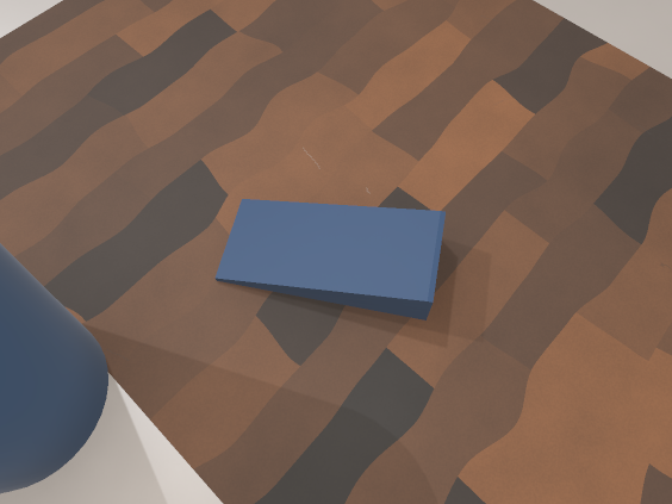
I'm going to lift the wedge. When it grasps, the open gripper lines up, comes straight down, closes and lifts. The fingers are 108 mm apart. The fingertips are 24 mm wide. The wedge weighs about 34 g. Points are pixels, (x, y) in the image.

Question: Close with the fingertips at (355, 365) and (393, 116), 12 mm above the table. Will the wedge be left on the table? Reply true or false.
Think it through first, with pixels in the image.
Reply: Way in: clear.
The fingers overlap it by 7 mm from their tips.
Width at the pads: 36 mm
Once gripped, the pads press on it head-on.
Weight: about 34 g
Center of mass: (355, 255), 7 mm horizontally from the middle of where it's gripped
The pads can hold that.
Answer: false
